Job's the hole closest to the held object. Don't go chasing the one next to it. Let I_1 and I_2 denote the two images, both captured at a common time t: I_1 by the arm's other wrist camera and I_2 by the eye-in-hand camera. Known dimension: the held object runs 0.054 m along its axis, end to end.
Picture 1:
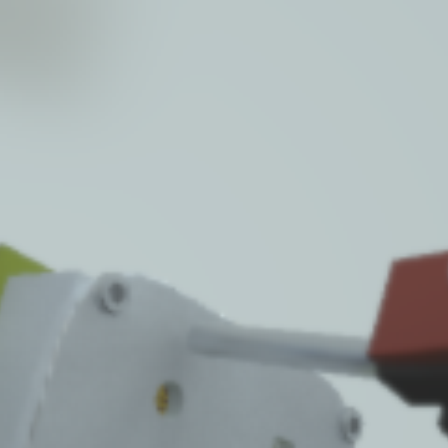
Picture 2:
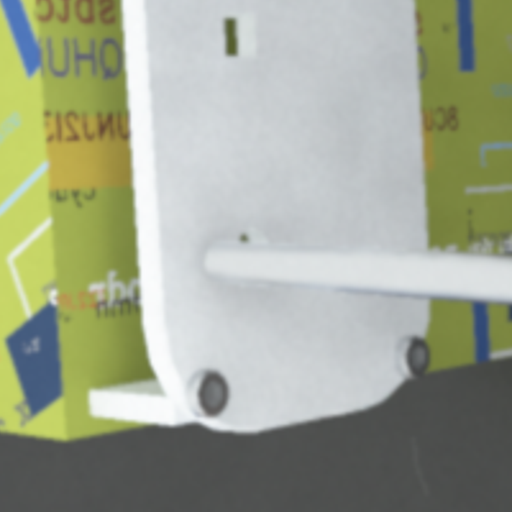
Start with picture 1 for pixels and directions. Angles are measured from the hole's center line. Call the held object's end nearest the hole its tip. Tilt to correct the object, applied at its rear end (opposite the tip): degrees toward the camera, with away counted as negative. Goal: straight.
-6.0°
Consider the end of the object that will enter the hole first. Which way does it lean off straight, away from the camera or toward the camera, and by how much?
Away from the camera, 6.0°
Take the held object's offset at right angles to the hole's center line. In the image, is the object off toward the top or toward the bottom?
Top
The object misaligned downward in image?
No
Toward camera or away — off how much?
2.4 mm away from the camera.
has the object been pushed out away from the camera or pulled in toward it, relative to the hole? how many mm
pushed out away from the camera, 2.4 mm
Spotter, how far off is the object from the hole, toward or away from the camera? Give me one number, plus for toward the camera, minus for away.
-2.4 mm
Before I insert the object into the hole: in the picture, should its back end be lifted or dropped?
Lifted
